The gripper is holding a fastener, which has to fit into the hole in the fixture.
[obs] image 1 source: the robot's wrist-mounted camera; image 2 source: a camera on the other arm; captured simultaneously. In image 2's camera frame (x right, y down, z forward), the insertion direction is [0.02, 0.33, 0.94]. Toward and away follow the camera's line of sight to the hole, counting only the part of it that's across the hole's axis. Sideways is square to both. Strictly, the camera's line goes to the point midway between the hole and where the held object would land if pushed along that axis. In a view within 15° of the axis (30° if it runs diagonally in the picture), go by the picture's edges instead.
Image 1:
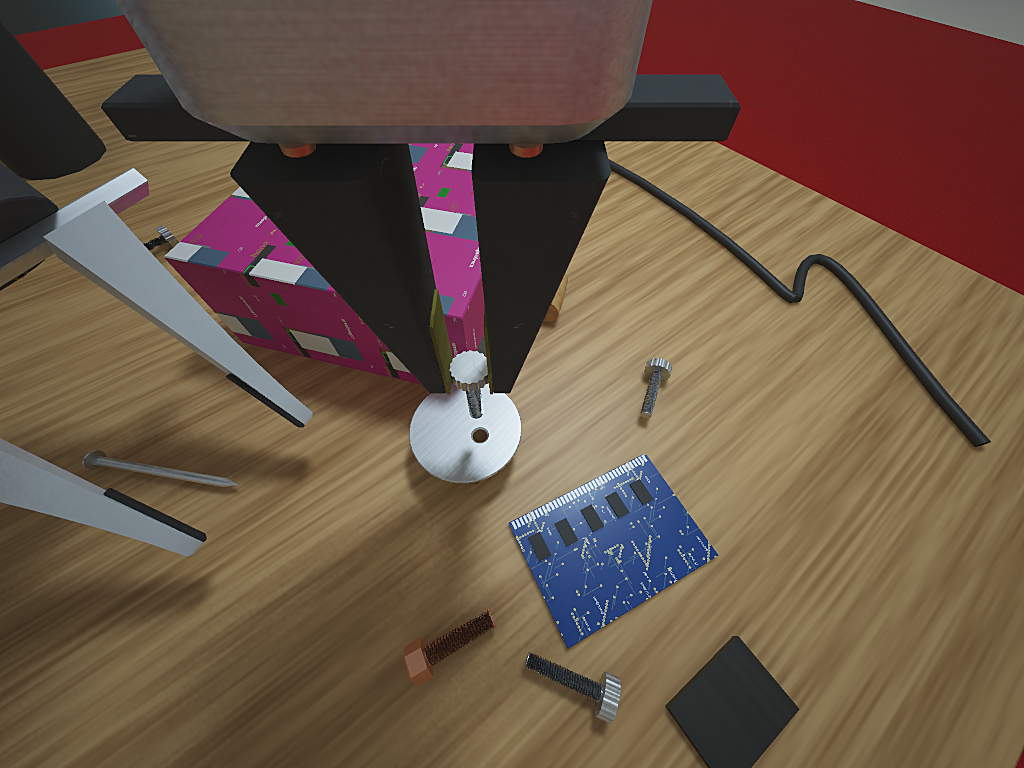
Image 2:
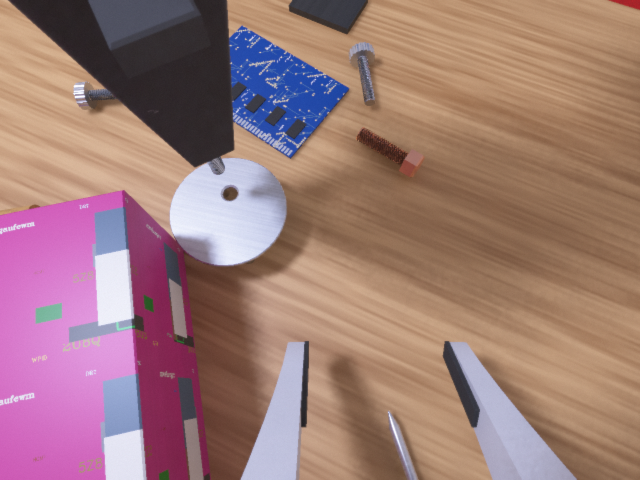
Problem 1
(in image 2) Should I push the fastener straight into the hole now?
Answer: Yes. It's lined up and straight, so slide it straight in.
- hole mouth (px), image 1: [479, 435]
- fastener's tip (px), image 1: [476, 413]
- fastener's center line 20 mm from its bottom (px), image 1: [472, 388]
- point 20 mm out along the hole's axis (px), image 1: [476, 415]
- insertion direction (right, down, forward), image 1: [0.00, 0.53, 0.85]
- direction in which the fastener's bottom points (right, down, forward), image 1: [-0.01, 0.54, 0.84]
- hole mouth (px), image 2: [229, 193]
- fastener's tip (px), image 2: [218, 169]
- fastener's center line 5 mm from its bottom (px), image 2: [215, 163]
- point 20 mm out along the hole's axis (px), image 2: [219, 172]
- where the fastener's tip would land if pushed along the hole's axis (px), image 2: [230, 192]
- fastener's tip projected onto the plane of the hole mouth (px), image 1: [480, 435]
